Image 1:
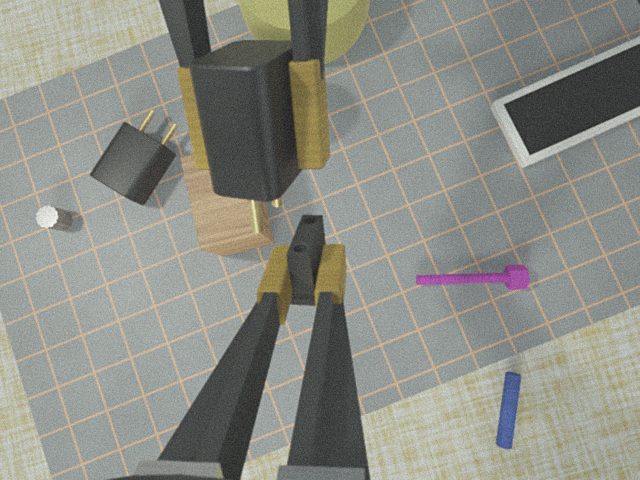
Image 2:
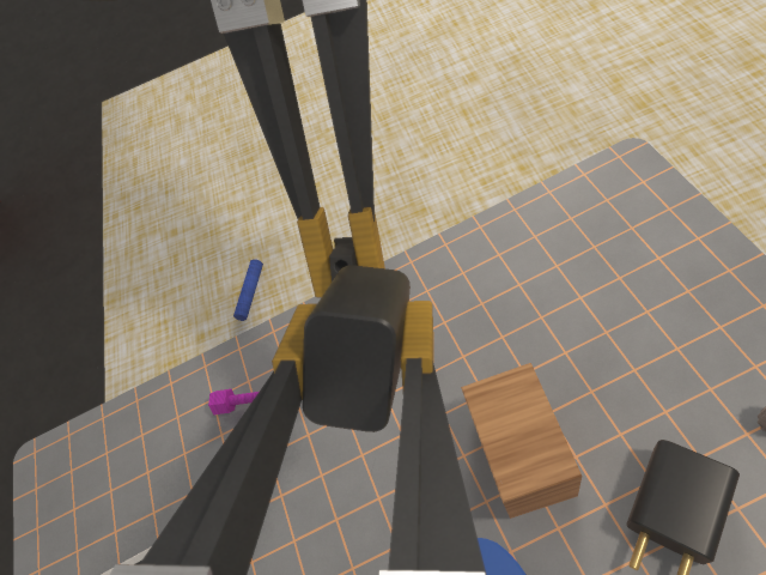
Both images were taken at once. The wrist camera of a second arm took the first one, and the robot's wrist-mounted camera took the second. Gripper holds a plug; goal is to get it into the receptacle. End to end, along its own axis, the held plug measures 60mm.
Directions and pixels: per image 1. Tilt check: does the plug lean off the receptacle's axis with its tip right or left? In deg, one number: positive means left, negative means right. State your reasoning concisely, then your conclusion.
Tip at (268, 217)
50 mm back along its center line: (251, 84)
If it were straight, that would be at (244, 84)
The difference has a component of 7.3 px right
At about 3.14 px/mm, that's 7.3 / 3.14 = 2.3 mm
Its back end leans asin(2.3 / 50) = 3° that way, so its tip points left
Answer: 3

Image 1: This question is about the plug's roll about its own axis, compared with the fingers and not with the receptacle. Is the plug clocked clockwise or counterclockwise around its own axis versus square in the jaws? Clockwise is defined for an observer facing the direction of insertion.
clockwise

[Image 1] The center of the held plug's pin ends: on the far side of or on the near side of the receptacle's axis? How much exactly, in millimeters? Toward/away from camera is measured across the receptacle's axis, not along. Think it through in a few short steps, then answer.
Image 1: tip at (268, 217), receptacle at (305, 233)
Image 2: tip at (378, 297), receptacle at (343, 290)
Let g be the gap along the axis, d the offset away from image 1's camera, and s the offset to the right in image 1
s ≈ -12.9 mm
In image 1 it looks 7.7 mm out along the axis: 0.84 g + 0.54 d + 0.02 s = 7.7
In image 2 it looks 13.1 mm across the axis (right is positive): 0.72 d - 0.69 s = 13.1
Solving: g = 5.7 mm, d = 5.8 mm
Answer: 5.8 mm to the far side

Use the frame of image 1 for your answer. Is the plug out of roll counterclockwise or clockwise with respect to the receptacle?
clockwise
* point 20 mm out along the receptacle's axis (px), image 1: (299, 185)
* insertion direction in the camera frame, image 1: [0.09, 0.83, 0.55]
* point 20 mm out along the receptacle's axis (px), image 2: (334, 309)
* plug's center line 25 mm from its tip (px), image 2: (367, 324)
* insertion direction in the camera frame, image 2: [0.09, -0.34, 0.94]
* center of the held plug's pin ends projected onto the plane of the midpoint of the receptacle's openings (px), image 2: (379, 292)
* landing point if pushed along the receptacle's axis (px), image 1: (270, 230)

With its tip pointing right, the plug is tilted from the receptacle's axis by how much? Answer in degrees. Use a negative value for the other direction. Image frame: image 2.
2

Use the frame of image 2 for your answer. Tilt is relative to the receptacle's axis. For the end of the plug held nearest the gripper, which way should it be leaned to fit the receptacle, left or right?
right
